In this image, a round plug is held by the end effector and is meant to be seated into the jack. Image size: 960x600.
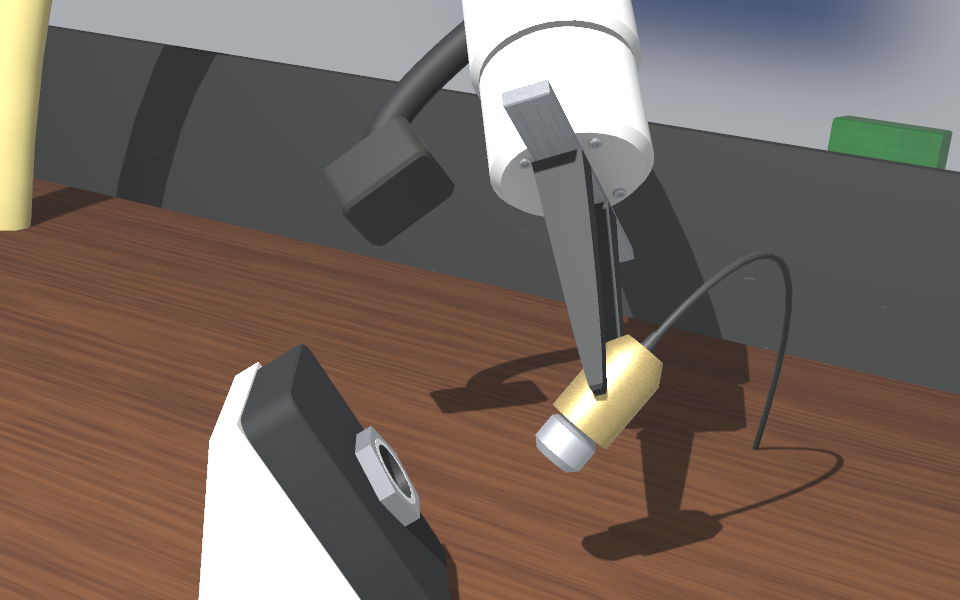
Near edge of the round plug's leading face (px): (550, 460)
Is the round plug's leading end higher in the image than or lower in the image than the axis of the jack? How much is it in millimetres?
21.8 mm lower
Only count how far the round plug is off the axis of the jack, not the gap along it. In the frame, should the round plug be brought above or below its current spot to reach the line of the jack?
Above
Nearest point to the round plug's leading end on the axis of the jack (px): (508, 403)
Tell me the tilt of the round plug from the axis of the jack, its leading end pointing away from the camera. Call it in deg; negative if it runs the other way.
-1
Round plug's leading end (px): (551, 459)
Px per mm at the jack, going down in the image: 3.3
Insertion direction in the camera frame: [-0.85, 0.52, 0.07]
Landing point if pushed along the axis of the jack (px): (445, 522)
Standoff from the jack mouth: 40.7 mm
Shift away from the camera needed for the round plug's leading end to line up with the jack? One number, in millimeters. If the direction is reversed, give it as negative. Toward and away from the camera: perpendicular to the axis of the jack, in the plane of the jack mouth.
-29.1
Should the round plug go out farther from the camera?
No
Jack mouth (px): (395, 471)
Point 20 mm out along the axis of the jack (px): (450, 438)
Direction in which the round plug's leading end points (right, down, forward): [-0.65, 0.76, 0.03]
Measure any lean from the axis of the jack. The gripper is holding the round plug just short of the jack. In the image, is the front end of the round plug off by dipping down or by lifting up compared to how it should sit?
down
